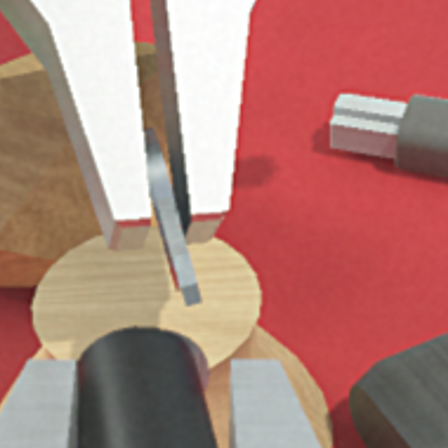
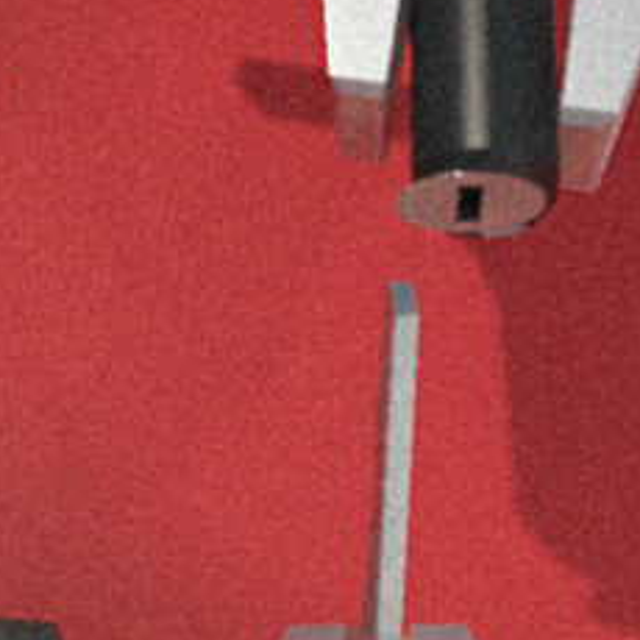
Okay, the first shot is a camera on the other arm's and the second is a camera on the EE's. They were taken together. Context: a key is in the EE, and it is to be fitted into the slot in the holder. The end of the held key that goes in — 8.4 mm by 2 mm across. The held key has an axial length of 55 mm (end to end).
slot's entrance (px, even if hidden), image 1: (146, 379)
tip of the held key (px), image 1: (191, 295)
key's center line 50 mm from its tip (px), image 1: (161, 198)
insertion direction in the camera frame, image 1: [0.15, 0.48, -0.86]
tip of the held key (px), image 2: (399, 281)
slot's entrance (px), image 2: (469, 203)
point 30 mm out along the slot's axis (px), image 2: (476, 517)
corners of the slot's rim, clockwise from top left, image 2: (458, 184), (484, 184), (480, 221), (455, 221)
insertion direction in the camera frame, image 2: [-0.01, -0.95, 0.32]
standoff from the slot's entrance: 9.3 mm
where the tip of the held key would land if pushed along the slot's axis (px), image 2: (398, 186)
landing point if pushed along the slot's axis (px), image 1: (205, 344)

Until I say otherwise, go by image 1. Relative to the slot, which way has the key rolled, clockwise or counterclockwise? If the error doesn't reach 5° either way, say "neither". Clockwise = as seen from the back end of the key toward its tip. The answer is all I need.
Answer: clockwise

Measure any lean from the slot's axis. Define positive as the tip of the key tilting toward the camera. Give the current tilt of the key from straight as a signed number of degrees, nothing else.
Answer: 19.5

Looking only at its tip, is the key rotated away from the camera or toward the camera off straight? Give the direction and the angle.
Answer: Toward the camera, 19.5°

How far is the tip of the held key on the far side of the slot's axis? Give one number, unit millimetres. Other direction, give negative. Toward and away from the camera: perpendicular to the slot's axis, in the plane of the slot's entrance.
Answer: -2.8

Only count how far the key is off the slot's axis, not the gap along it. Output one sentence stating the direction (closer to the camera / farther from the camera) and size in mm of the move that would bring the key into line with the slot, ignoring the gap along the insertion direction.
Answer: Move it 2.8 mm farther from the camera.

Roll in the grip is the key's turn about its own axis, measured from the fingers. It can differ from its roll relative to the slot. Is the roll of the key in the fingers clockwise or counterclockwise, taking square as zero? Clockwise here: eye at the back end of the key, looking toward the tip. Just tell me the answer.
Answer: clockwise

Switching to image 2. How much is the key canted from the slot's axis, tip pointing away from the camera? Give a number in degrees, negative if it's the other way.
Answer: -19.1
